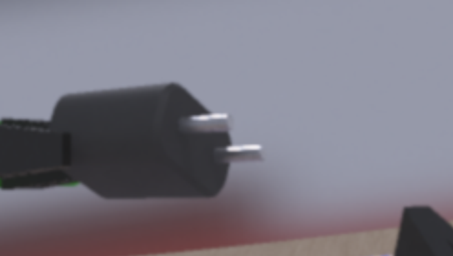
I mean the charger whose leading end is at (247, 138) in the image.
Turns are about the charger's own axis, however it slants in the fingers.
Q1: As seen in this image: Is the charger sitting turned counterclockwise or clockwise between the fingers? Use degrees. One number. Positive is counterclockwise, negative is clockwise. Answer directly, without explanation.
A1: -25
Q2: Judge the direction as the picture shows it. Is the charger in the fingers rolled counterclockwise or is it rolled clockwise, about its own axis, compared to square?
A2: Clockwise
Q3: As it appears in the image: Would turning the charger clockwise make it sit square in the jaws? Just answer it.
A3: No
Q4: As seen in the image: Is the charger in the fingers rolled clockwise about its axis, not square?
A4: Yes
